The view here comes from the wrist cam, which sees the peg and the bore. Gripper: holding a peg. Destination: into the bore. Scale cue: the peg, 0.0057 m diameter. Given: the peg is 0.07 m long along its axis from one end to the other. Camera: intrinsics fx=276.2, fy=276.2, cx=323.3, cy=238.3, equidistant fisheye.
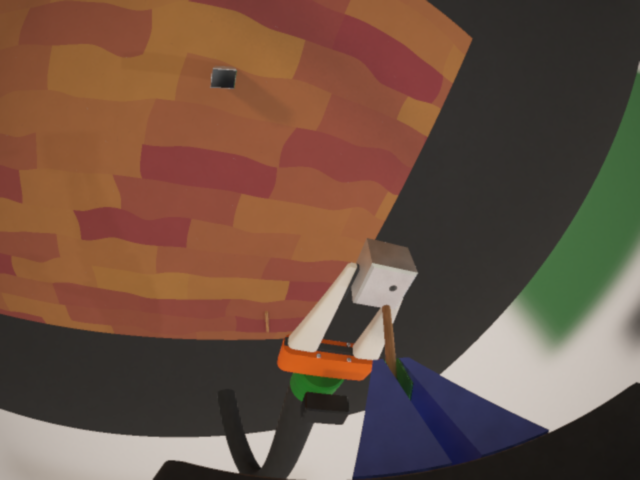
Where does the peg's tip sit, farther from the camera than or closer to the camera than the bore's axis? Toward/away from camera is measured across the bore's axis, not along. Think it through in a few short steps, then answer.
Tip at (386, 307), bore at (393, 288)
Gap along the axis ≈ 20.4 mm
Pushed straight in, it lands at (381, 286)
Its miss has a component of 4.9 px closer to the camera
Scale that way ≈ 0.98 px/mm
Offset = 4.9 / 0.98 = 5.0 mm
=> Closer
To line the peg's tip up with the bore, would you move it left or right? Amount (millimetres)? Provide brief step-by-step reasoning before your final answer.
Tip at (386, 307), bore at (393, 288)
Gap along the axis ≈ 20.4 mm
Pushed straight in, it lands at (381, 286)
Its miss has a component of 10.7 px left
Scale that way ≈ 1.4 px/mm
Offset = 10.7 / 1.4 = 7.6 mm
=> Right, 7.6 mm
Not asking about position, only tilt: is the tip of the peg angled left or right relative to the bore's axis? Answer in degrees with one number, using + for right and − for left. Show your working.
Tip at (386, 307)
30 mm back along its center line: (389, 345)
If it were straight, that would be at (393, 345)
The difference has a component of 4.2 px left
At about 1.72 px/mm, that's 4.2 / 1.72 = 2.4 mm
Its tail end leans asin(2.4 / 30) = 5° that way, so its tip points right
=> +5
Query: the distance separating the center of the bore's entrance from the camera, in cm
20.1 cm
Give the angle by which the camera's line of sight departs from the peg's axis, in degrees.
48°
